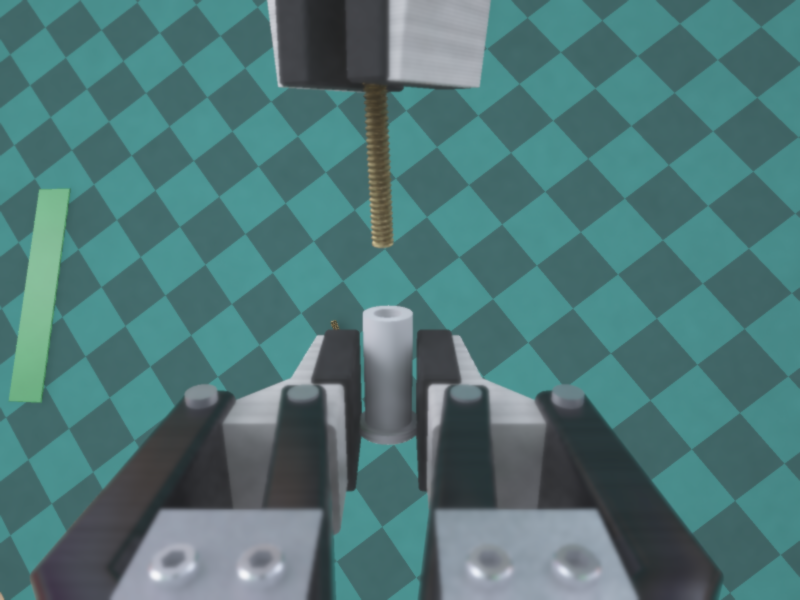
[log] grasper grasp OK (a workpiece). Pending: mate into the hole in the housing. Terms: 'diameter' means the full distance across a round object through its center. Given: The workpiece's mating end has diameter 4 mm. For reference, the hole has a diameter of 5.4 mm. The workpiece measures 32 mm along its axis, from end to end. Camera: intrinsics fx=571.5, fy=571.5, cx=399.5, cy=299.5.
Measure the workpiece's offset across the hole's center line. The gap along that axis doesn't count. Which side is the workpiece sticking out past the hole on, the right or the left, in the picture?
left

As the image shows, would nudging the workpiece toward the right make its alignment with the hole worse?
No

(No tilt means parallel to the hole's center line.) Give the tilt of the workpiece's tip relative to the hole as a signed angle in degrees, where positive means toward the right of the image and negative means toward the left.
+2°

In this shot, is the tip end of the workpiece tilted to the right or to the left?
It's tilted to the right.

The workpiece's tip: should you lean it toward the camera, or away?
toward
